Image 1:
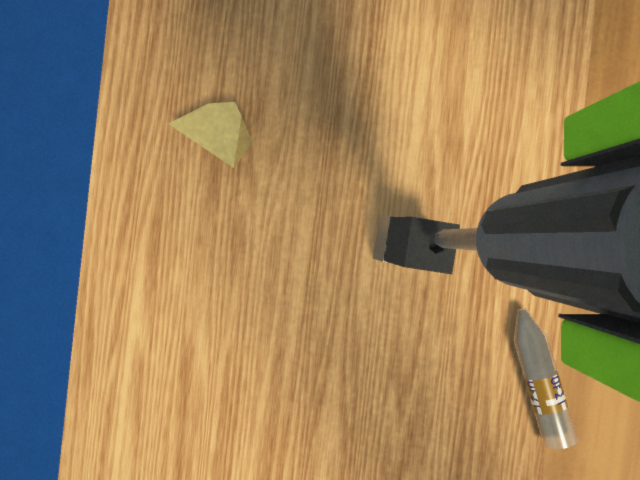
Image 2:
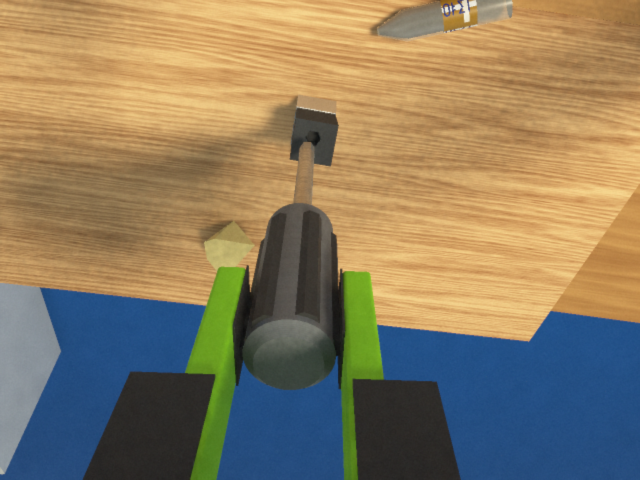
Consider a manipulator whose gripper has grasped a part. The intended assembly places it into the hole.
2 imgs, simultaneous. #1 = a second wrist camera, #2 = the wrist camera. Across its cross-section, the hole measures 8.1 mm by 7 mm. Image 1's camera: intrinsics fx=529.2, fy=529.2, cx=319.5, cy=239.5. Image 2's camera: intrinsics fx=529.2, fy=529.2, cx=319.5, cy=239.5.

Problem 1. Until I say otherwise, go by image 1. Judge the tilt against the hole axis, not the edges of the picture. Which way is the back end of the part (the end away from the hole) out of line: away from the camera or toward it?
Toward it

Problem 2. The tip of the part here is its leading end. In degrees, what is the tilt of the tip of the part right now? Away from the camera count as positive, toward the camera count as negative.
+8°

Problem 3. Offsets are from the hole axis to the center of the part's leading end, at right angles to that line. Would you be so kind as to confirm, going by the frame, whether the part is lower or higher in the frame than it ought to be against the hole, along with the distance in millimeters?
Higher, 2.8 mm

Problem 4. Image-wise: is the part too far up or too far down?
Too far up

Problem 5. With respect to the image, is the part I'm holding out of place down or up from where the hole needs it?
up

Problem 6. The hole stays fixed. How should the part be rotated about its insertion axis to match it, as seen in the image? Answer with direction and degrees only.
clockwise 8 degrees

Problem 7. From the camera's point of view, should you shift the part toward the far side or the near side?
The far side

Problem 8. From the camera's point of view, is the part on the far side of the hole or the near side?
The near side

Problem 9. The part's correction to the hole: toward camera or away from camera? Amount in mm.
Away from camera, 2.6 mm.
